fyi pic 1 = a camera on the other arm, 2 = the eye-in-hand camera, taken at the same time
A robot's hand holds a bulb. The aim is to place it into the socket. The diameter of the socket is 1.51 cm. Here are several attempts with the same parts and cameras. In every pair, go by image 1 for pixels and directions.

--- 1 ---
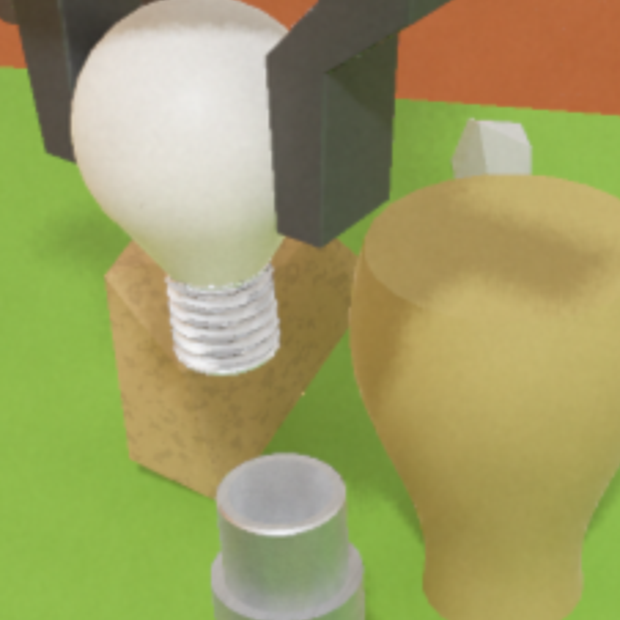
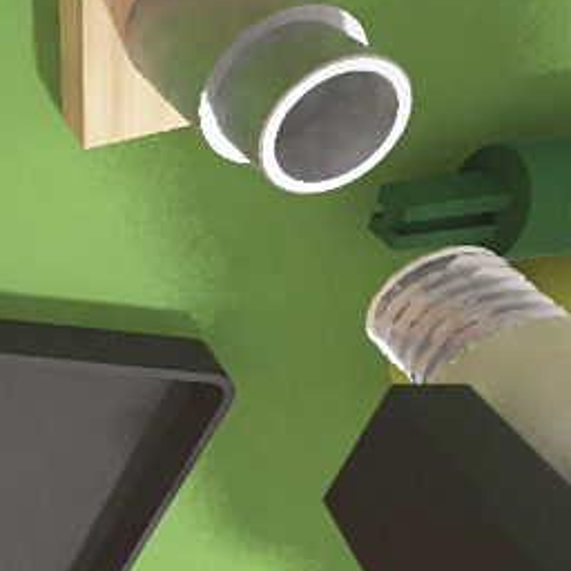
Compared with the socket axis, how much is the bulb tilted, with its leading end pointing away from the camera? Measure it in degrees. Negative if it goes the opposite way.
1
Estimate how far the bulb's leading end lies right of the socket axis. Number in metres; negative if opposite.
-0.0055
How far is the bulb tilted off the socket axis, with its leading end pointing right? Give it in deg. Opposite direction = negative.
1
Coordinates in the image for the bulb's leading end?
(227, 347)

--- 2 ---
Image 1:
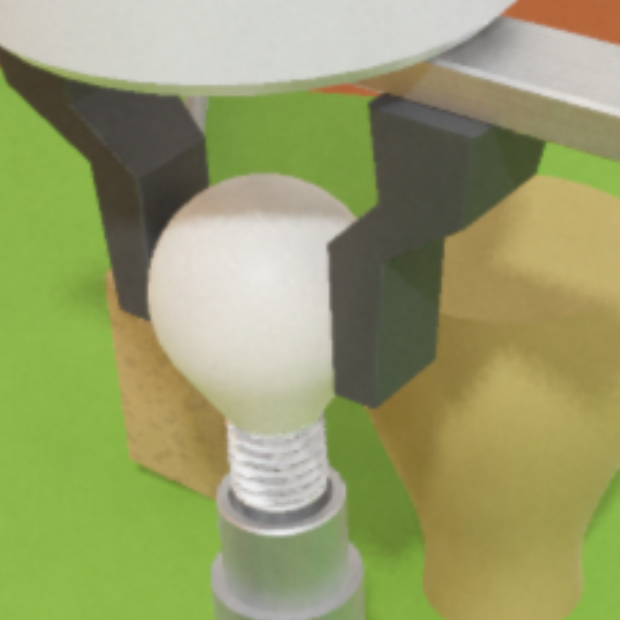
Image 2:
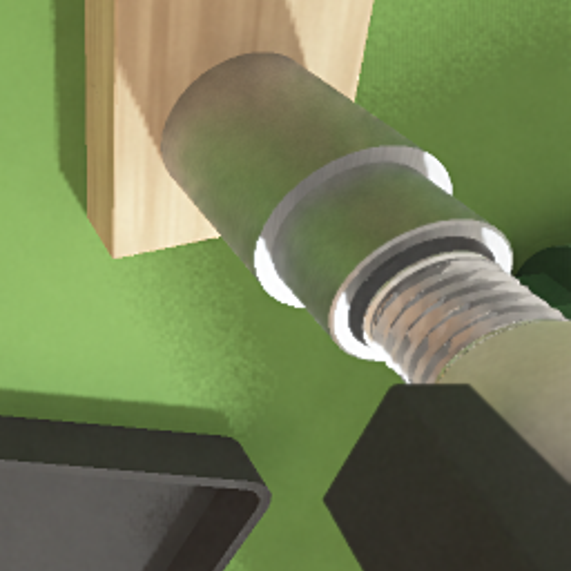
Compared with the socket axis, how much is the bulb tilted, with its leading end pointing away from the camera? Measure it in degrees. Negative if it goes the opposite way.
0
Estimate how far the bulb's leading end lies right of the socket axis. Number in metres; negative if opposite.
0.0000
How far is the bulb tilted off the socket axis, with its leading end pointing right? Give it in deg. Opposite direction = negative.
0
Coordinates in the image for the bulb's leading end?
(280, 484)

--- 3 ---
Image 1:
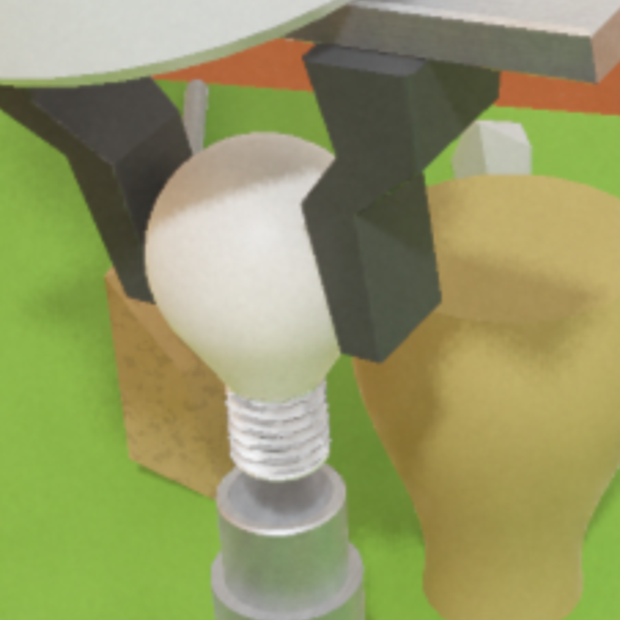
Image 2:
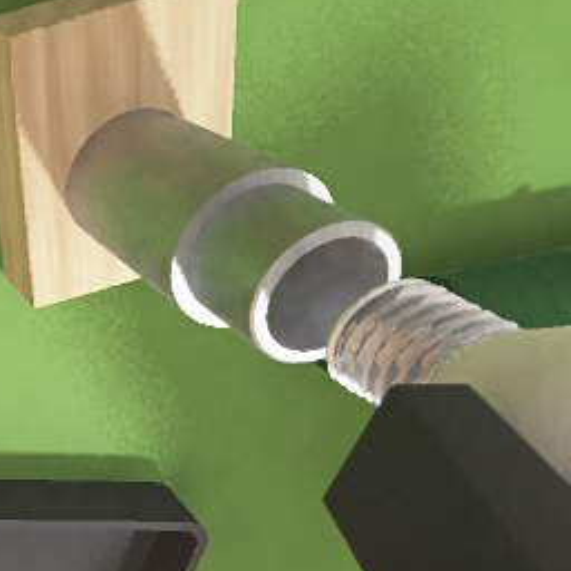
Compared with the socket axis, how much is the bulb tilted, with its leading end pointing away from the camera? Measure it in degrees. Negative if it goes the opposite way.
0
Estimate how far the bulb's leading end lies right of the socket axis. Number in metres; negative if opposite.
0.0004
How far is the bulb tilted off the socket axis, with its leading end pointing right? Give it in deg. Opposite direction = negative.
0
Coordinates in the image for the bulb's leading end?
(281, 453)

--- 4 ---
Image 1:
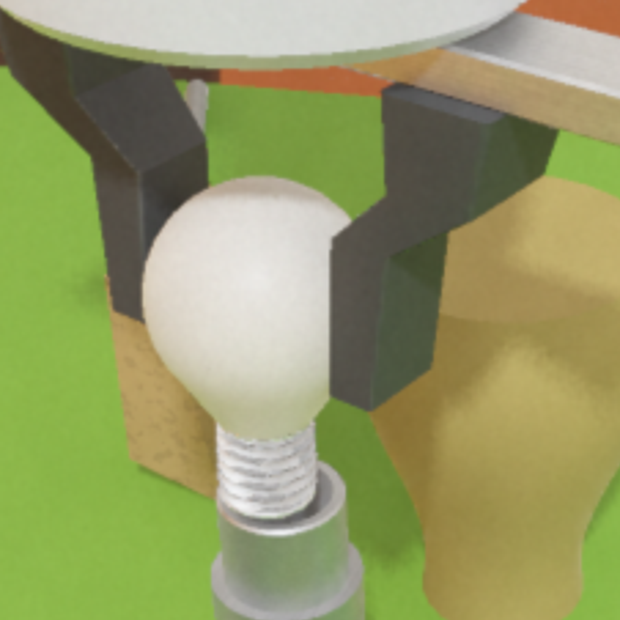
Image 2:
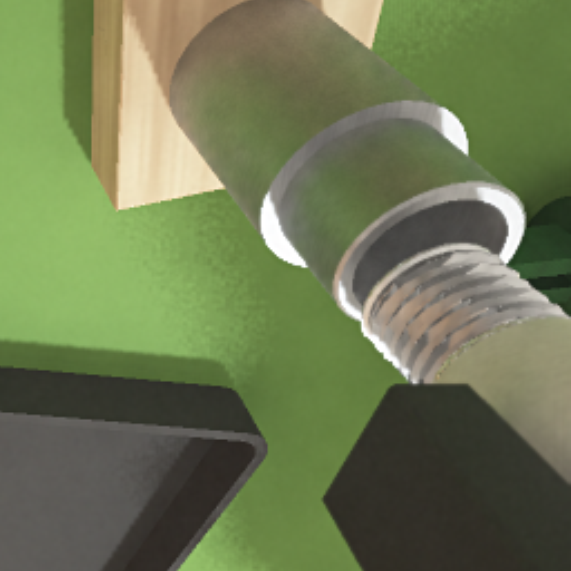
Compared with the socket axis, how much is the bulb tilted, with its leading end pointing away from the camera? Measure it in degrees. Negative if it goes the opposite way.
0
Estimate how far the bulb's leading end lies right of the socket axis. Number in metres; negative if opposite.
-0.0018
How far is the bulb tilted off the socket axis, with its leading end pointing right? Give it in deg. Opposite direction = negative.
-2
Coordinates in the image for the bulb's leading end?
(267, 490)

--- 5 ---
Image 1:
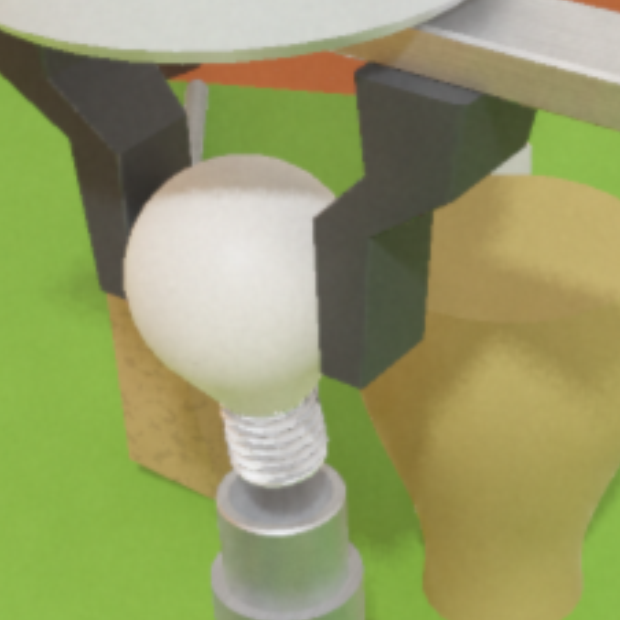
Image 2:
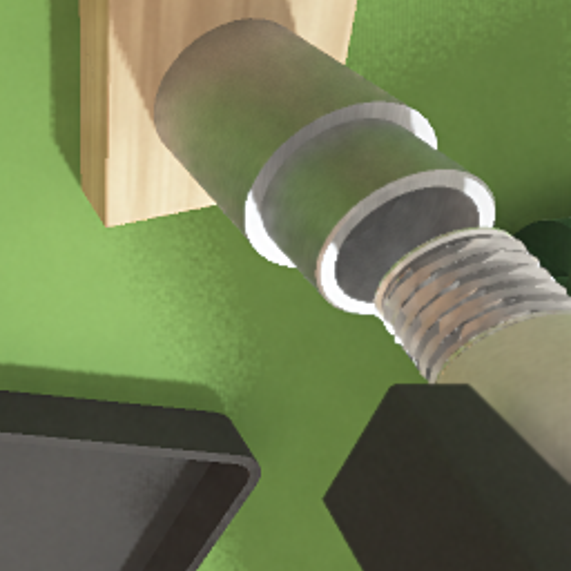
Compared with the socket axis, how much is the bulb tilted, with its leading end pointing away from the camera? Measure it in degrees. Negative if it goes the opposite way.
6
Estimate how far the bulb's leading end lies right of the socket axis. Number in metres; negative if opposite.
0.0003
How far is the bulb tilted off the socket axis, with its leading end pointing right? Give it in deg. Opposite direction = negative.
5
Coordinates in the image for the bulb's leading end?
(280, 455)

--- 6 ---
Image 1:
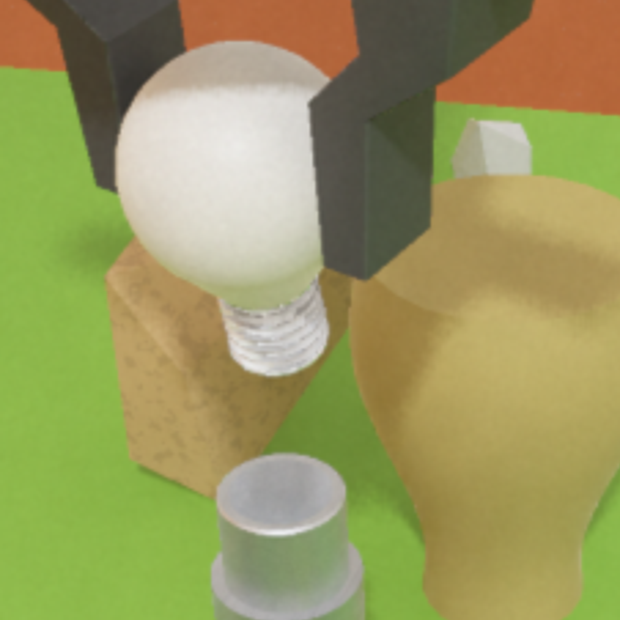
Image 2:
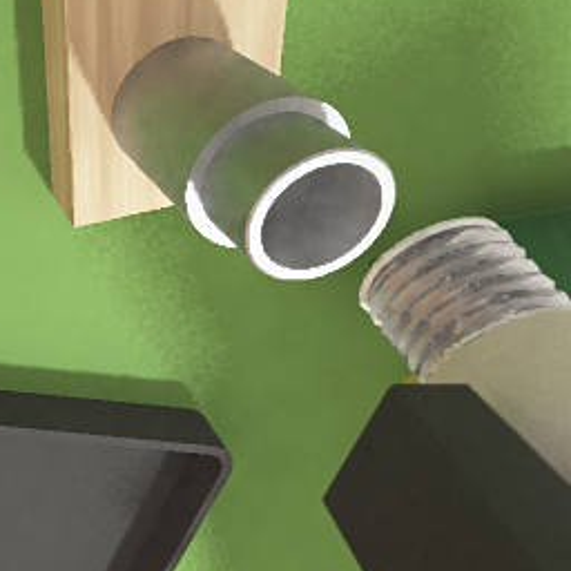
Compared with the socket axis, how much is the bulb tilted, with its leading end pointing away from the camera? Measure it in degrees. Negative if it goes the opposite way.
15
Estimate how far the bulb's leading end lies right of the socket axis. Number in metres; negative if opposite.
0.0014
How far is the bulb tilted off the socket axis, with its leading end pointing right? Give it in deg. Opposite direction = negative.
6
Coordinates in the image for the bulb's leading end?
(279, 340)
